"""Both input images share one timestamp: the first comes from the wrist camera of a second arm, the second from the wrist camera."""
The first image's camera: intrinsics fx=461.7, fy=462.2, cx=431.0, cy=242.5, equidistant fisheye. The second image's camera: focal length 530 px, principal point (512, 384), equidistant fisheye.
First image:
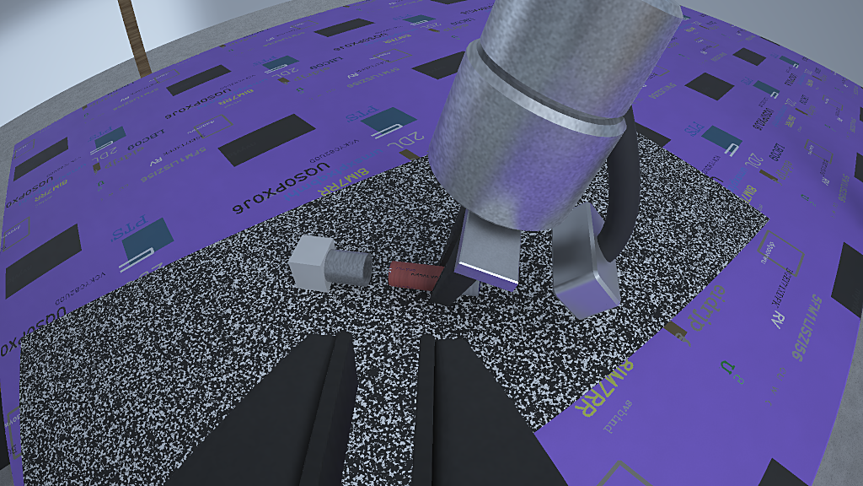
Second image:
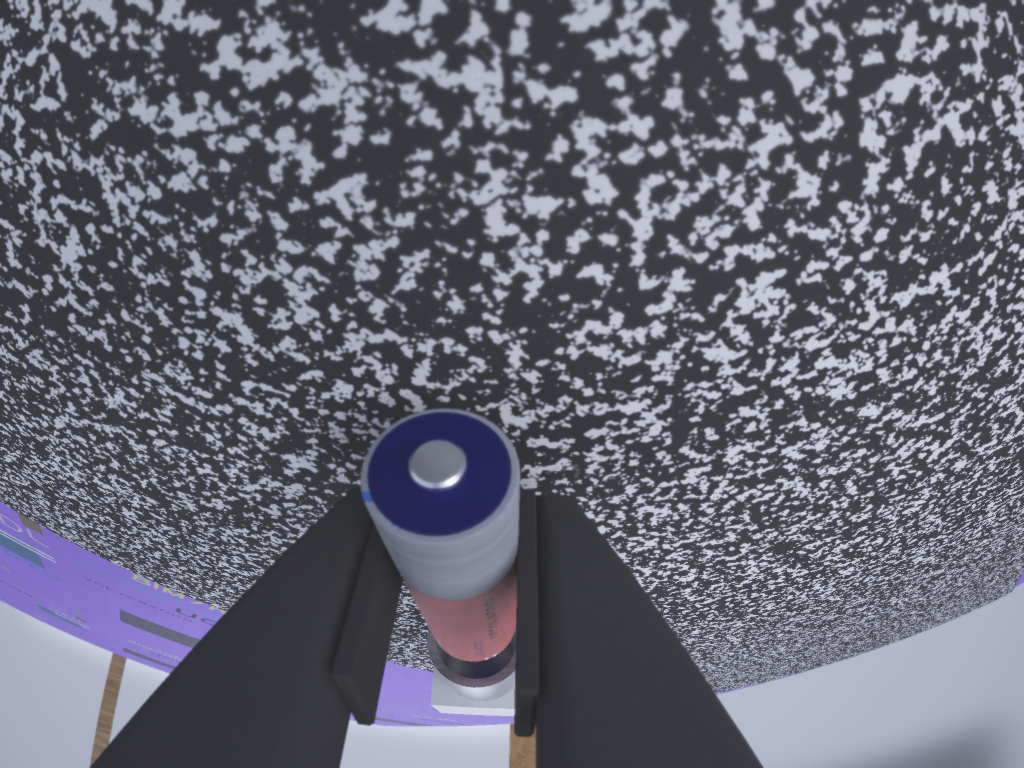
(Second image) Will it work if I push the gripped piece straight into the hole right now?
Yes. It's lined up and straight, so push it straight in.
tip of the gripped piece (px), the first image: (390, 273)
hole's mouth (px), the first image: (367, 270)
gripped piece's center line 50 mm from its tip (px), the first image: (480, 283)
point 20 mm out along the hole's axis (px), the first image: (401, 274)
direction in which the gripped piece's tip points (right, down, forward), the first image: [-0.98, -0.10, 0.14]
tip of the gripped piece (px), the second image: (473, 622)
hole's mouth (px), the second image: (476, 640)
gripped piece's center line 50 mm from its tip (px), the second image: (438, 469)
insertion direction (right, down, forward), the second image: [0.00, 0.65, 0.76]
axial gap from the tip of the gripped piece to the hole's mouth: 13.7 mm
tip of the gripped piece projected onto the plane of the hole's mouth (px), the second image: (478, 639)
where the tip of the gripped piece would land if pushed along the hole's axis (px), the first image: (367, 270)
